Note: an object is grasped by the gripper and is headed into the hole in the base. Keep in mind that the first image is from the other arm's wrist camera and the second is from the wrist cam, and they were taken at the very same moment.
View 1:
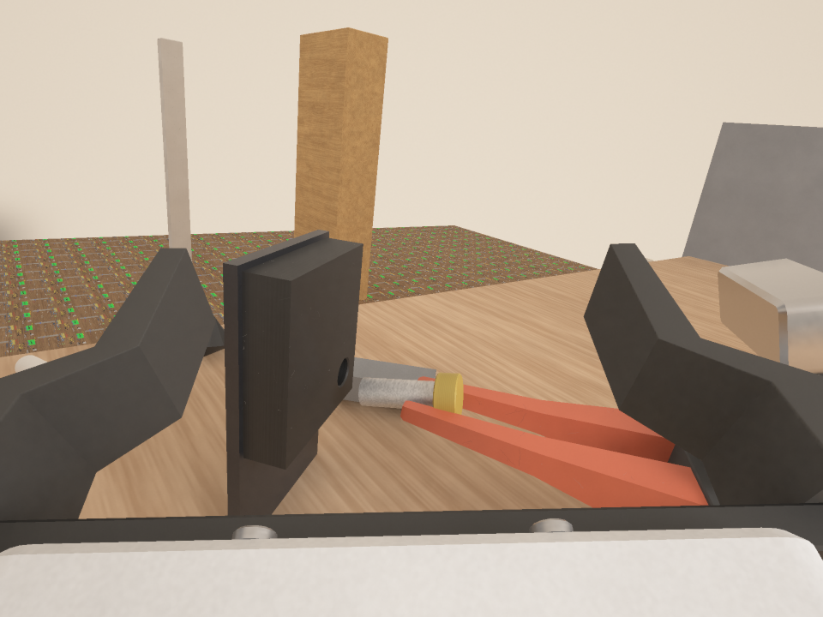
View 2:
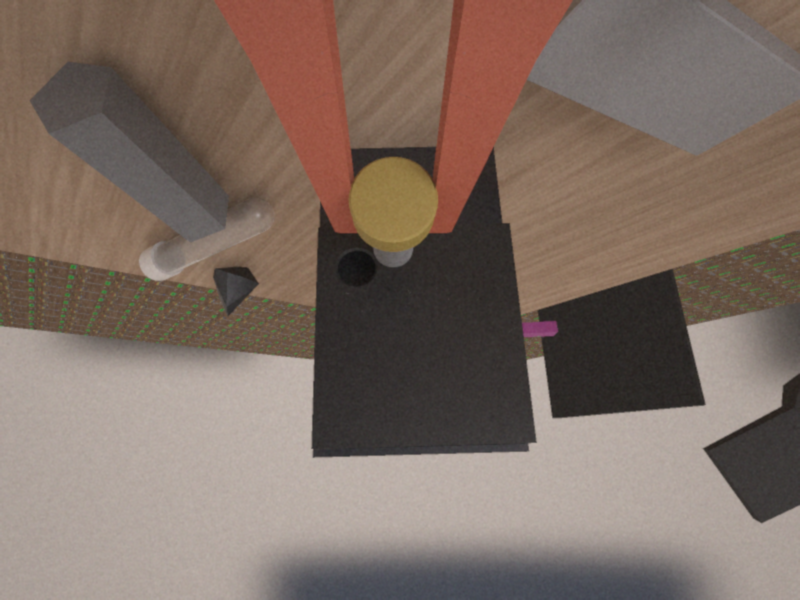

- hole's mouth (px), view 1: x=343, y=372
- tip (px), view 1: x=363, y=391
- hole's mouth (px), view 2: x=356, y=266
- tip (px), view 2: x=393, y=248
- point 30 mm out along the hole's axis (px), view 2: x=348, y=223
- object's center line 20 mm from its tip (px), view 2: x=393, y=228
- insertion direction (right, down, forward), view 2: [0.00, 0.32, 0.95]
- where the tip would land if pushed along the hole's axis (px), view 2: x=393, y=266
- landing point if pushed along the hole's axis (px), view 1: x=332, y=384

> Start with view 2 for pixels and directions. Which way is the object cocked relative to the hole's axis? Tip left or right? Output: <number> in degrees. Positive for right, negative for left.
1

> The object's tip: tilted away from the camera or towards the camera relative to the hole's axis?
away
